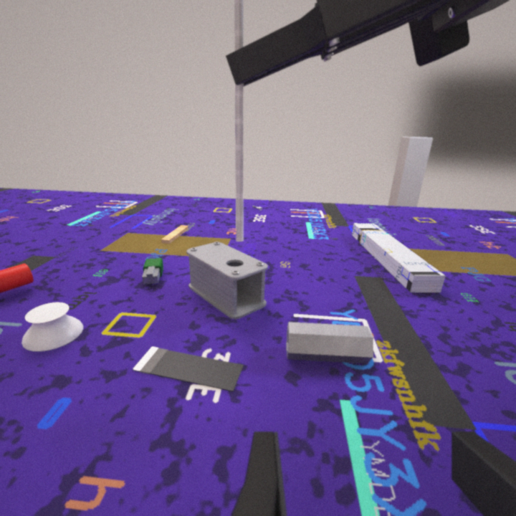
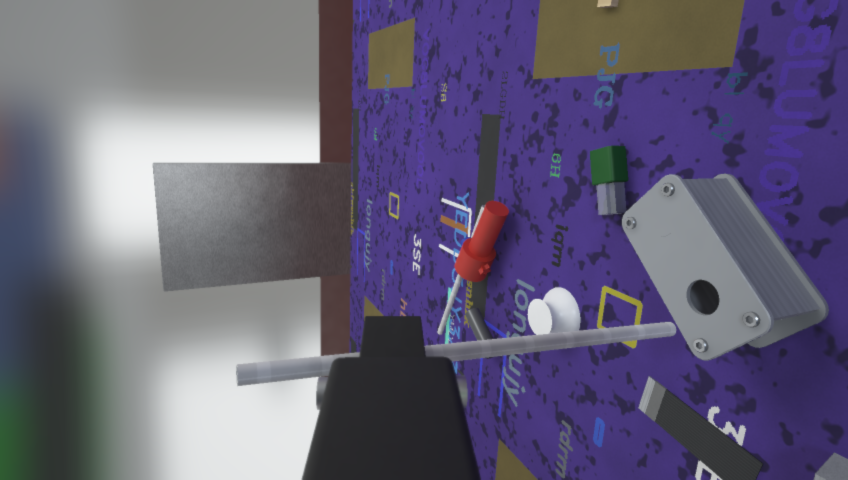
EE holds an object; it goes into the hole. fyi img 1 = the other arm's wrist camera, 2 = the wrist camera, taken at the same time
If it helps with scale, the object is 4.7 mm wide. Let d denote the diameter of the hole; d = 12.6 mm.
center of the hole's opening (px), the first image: (234, 263)
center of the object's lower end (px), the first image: (239, 240)
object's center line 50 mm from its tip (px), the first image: (239, 161)
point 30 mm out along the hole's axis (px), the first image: (234, 222)
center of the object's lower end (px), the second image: (670, 329)
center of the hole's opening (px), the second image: (702, 297)
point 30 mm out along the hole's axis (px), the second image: (640, 307)
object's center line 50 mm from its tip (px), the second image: (548, 341)
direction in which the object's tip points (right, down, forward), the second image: [0.91, 0.00, 0.42]
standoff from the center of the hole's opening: 20 mm
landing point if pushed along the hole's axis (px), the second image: (709, 321)
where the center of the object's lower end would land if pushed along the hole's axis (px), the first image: (239, 267)

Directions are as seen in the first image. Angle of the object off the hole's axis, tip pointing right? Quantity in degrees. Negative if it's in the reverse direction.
0

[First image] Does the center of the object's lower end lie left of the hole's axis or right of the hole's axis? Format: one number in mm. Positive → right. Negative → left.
3

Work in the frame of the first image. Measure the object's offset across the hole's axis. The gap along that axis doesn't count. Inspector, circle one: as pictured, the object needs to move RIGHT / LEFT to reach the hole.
Left

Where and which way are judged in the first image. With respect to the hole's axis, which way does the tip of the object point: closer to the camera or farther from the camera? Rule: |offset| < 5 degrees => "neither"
neither

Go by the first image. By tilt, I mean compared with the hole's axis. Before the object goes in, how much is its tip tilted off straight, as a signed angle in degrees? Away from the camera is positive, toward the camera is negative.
-4°

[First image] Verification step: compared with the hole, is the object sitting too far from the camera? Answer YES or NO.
NO

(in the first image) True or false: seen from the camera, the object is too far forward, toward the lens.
True

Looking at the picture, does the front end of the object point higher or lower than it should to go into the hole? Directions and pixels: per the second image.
lower

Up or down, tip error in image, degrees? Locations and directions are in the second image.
Down 3°
